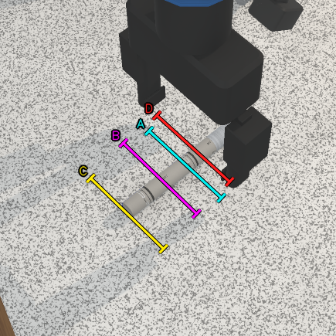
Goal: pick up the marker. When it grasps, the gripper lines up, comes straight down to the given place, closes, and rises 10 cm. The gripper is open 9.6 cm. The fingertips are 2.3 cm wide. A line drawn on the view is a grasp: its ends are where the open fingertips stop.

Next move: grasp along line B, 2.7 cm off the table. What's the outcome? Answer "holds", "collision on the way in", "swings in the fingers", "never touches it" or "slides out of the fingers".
never touches it
